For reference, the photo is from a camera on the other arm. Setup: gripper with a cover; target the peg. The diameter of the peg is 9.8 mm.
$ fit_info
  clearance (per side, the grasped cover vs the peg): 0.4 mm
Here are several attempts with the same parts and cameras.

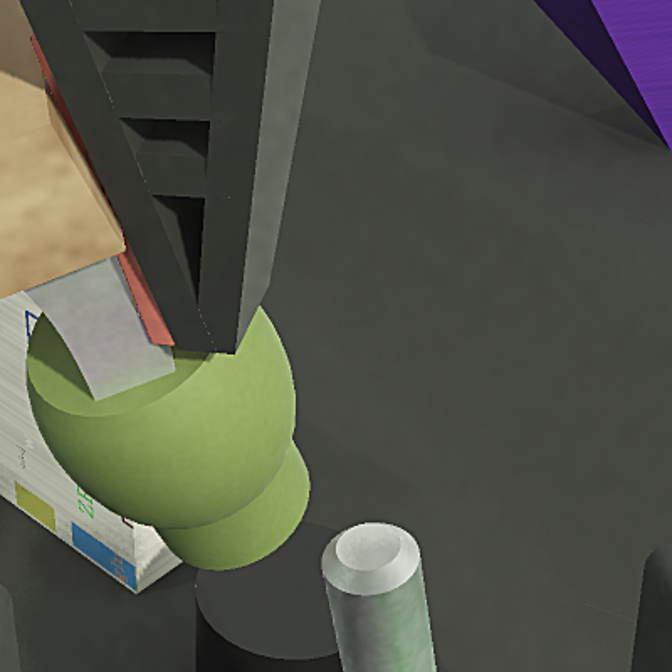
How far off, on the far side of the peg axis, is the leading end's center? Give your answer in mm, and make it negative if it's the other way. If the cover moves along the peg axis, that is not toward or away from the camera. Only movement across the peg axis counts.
+6.5
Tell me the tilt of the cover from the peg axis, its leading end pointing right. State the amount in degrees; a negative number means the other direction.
+10.2
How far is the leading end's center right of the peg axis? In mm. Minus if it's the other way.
-12.1
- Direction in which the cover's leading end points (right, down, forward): [0.30, 0.58, 0.76]
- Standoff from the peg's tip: 3.8 mm

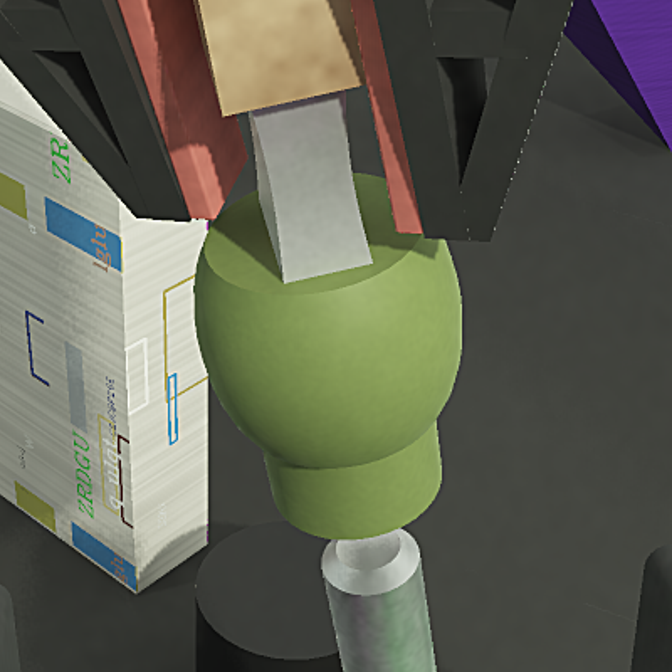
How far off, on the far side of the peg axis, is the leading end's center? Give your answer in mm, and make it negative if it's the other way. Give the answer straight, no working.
0.0
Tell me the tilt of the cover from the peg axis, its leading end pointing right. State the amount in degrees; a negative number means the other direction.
0.0
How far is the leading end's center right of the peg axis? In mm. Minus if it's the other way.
0.0
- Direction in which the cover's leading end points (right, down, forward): [0.16, 0.77, 0.62]
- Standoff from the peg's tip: 8.8 mm

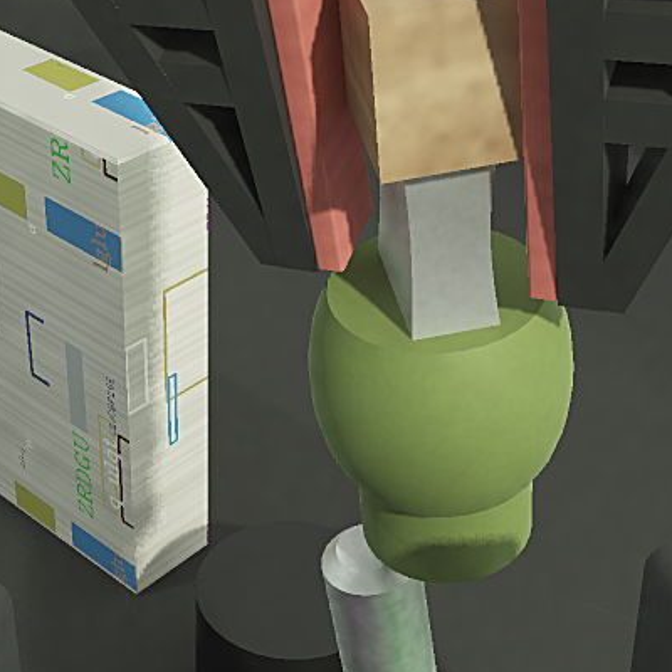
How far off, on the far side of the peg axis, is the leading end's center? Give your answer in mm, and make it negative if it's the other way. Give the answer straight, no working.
-1.3
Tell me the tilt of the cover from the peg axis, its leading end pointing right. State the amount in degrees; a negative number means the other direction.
-3.0
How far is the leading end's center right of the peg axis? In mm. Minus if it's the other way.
+7.8
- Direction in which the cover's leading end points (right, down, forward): [0.11, 0.76, 0.64]
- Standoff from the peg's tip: 3.1 mm

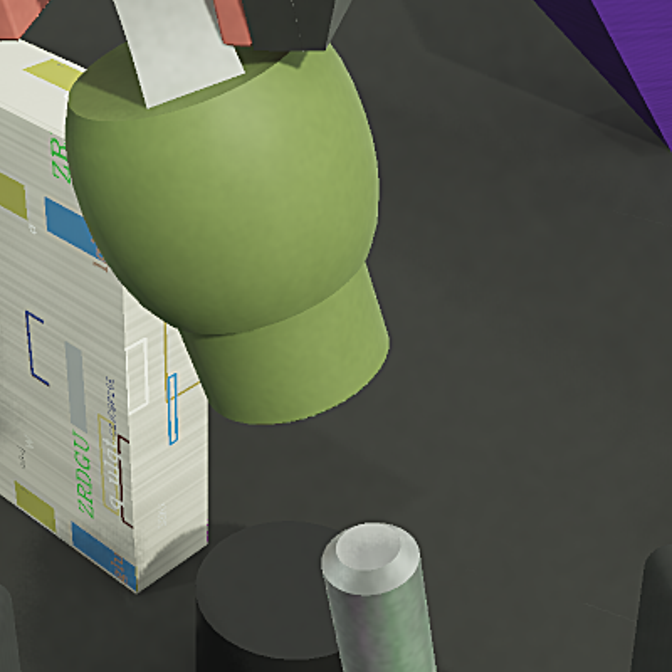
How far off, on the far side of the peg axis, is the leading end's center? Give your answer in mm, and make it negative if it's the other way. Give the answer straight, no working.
-4.1
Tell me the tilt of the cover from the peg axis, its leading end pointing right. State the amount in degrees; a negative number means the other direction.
+7.5
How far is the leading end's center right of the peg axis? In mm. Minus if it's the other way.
-3.4
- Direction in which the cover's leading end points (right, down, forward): [0.29, 0.78, 0.56]
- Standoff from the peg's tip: 26.7 mm

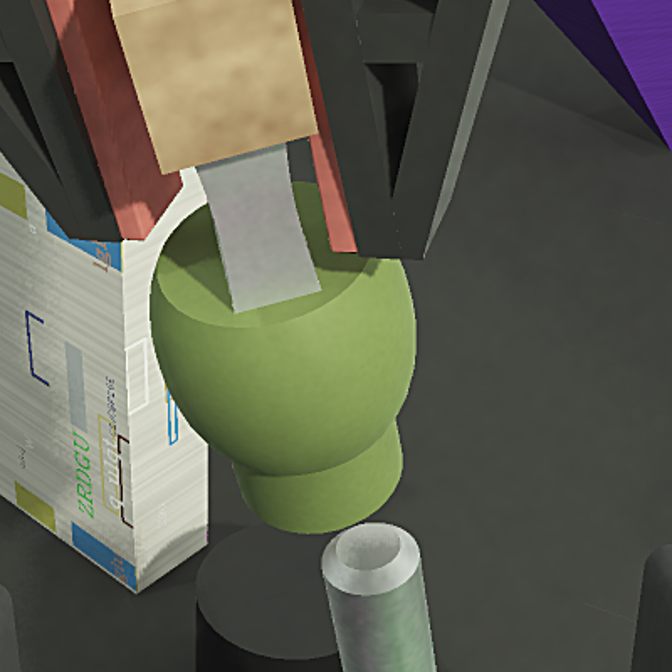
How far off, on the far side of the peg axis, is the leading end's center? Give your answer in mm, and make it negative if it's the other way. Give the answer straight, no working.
+3.7
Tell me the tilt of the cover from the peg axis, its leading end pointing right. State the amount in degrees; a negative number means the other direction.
+2.2
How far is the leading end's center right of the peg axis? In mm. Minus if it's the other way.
-3.2
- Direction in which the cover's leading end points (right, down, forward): [0.18, 0.68, 0.71]
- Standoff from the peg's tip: 7.9 mm

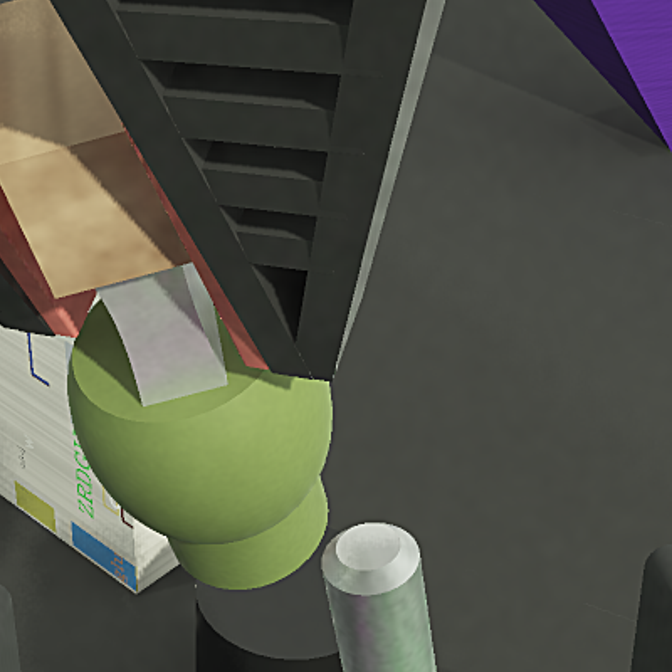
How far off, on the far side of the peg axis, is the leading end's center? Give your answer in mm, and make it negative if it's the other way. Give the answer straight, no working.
+4.0
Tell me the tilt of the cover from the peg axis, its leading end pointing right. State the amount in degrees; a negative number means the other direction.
+3.8
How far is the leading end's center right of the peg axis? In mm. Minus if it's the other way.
-11.0
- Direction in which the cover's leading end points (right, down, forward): [0.19, 0.62, 0.76]
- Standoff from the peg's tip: 2.9 mm

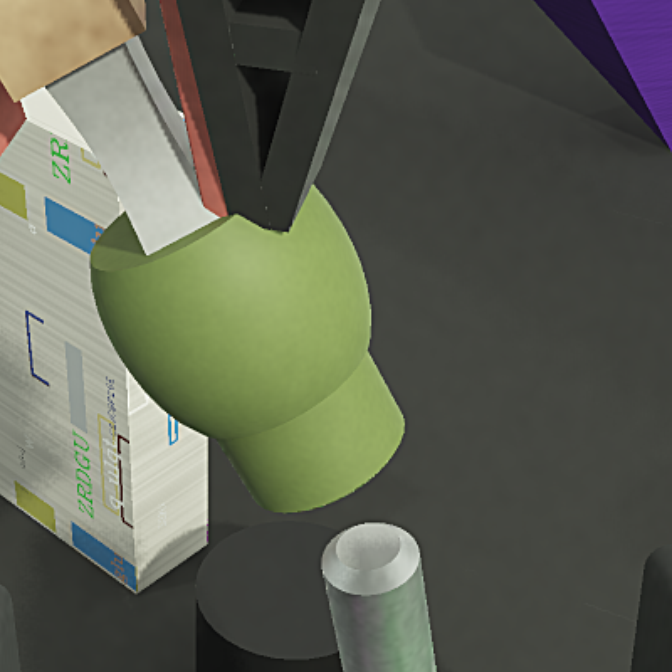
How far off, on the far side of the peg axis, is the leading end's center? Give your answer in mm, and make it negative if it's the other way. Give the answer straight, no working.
+1.5
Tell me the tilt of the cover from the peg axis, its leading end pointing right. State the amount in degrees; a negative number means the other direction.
+17.1
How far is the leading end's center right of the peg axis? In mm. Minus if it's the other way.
-2.3
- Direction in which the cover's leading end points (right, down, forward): [0.45, 0.77, 0.45]
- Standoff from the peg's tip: 11.2 mm

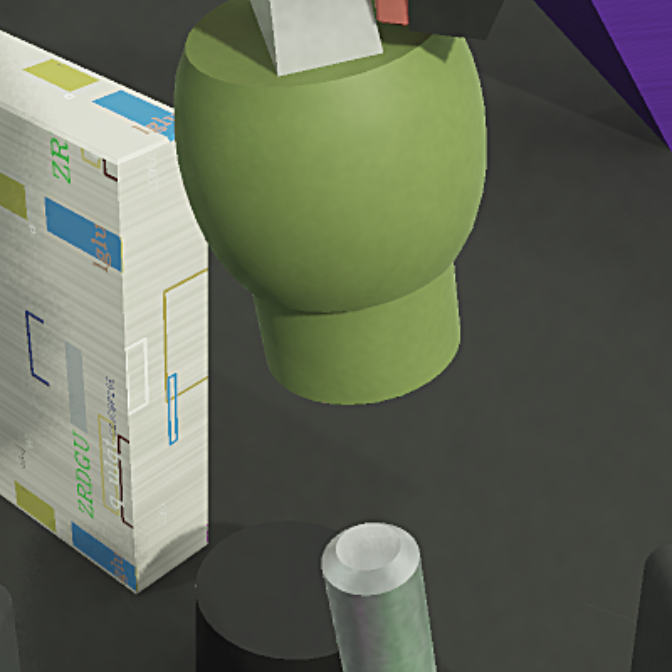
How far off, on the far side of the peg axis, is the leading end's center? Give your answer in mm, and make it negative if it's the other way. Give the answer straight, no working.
-4.9
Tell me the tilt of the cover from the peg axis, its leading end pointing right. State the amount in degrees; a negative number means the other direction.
0.0
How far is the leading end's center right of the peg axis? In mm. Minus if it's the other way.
+2.5
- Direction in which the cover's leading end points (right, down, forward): [0.16, 0.77, 0.62]
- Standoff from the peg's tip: 28.3 mm
